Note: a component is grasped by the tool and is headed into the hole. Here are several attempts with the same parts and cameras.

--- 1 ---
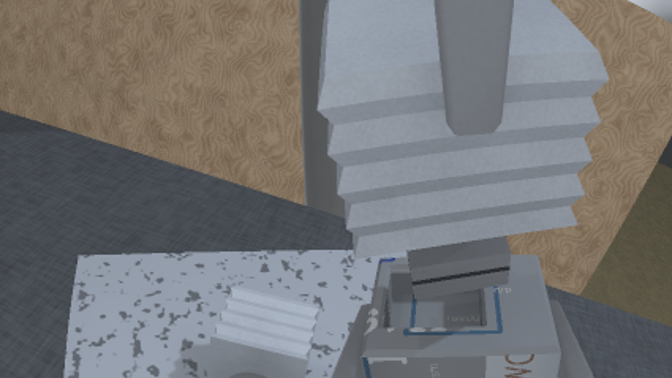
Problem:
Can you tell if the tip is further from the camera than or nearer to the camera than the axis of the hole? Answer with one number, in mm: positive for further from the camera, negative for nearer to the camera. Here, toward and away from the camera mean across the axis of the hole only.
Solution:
0.6

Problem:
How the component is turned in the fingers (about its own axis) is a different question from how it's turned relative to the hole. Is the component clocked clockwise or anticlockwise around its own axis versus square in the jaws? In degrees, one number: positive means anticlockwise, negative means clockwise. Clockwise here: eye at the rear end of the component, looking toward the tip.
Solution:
0
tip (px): (453,258)

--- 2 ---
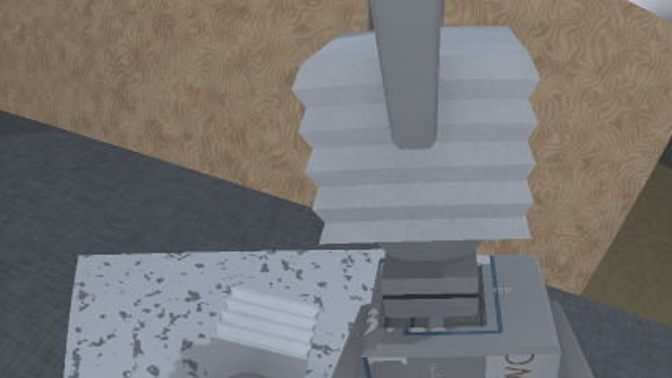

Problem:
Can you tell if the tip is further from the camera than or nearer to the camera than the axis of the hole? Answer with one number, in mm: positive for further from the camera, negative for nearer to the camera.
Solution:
0.0

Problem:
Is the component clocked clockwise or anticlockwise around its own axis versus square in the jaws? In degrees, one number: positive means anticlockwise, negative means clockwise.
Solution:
0
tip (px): (433,290)

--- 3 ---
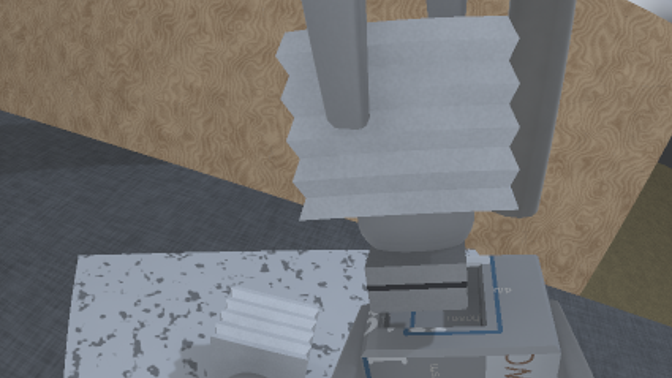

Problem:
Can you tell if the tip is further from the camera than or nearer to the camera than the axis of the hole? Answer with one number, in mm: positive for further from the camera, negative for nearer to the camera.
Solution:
-4.6

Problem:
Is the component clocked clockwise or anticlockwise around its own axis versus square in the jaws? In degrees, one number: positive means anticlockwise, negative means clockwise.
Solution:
22
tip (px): (421,287)

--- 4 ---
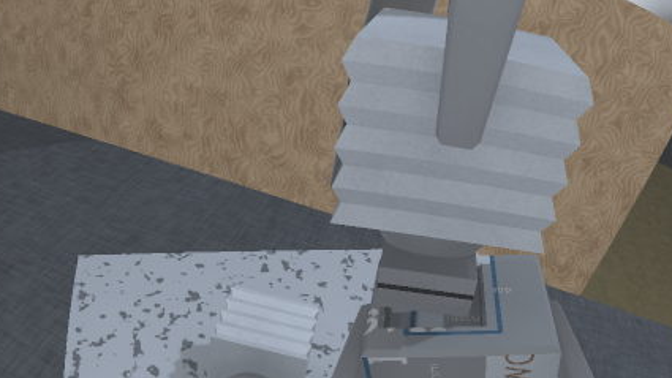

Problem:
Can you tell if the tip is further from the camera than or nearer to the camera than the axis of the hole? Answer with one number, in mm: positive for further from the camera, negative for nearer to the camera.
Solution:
-0.3

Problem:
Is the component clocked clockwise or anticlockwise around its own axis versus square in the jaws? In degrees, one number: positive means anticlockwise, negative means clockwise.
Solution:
0
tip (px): (423,283)

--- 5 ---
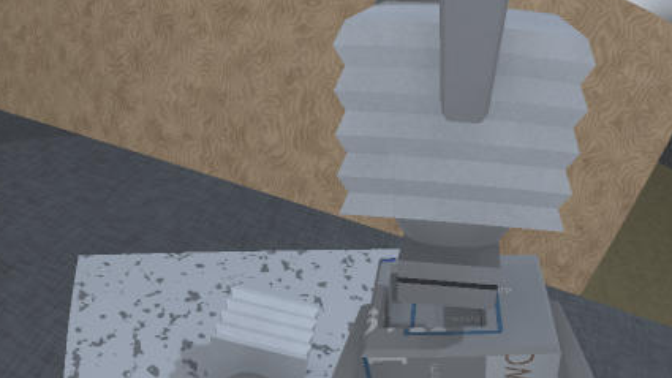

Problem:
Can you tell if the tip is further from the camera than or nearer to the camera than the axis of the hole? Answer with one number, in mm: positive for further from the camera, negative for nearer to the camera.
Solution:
-3.4

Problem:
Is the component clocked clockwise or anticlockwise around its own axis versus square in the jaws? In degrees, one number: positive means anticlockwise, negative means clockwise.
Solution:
-3
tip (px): (448,278)

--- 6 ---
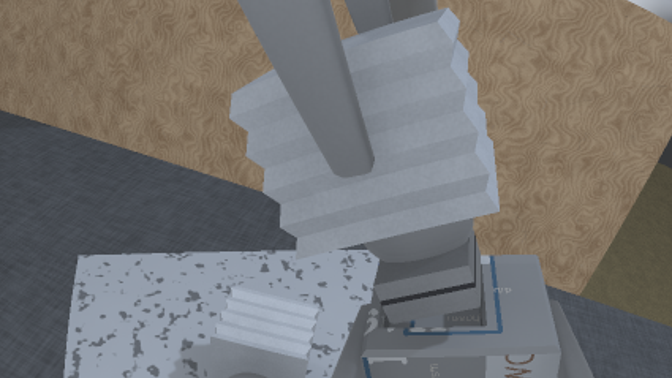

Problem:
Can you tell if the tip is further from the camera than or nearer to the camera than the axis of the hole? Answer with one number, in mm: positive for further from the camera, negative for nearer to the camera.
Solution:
-3.4

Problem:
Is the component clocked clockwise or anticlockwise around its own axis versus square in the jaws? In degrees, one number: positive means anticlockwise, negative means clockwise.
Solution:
2
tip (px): (438,289)

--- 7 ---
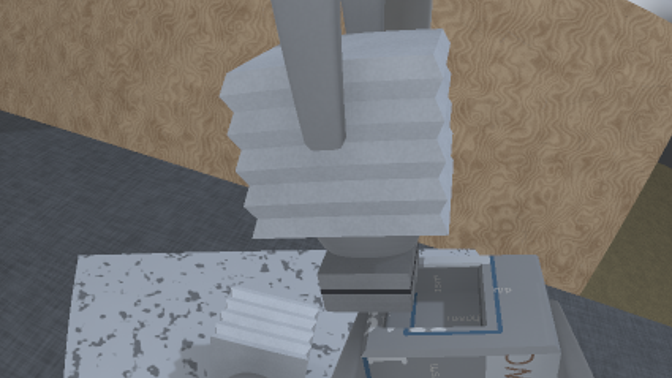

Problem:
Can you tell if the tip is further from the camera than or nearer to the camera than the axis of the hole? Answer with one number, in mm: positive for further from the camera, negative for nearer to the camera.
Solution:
5.7

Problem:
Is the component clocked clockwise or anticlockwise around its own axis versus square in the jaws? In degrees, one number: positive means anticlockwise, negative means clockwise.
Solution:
1
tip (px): (375,286)

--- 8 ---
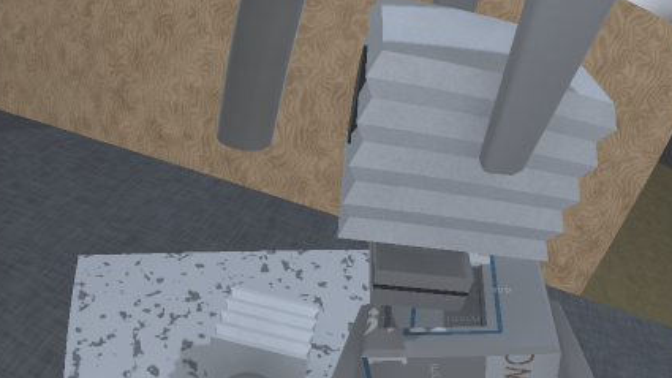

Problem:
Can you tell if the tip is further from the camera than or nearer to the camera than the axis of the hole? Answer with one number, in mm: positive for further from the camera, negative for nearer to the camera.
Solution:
0.8

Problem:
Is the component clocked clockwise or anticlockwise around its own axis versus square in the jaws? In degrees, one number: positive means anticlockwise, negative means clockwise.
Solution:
-8
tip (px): (411,276)
